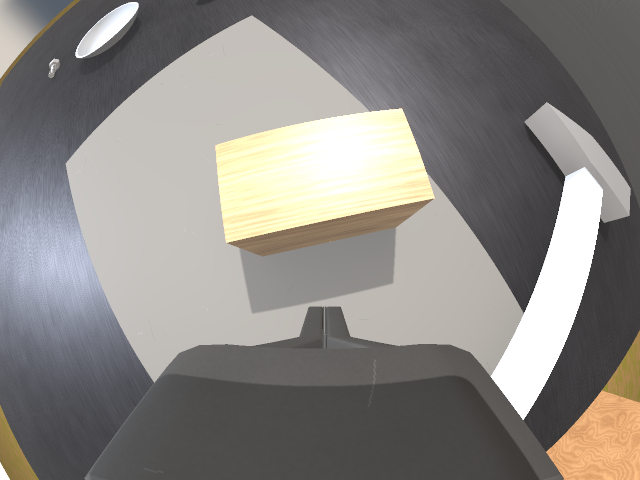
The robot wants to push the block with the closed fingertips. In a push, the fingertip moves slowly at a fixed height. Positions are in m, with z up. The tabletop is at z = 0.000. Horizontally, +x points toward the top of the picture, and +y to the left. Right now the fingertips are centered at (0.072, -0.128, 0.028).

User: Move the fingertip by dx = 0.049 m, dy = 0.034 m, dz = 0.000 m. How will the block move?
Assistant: It slides, and turns clockwise by about 30° (seen from above).

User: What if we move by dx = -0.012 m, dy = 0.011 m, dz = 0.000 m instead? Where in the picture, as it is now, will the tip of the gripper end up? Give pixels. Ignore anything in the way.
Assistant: (298, 347)
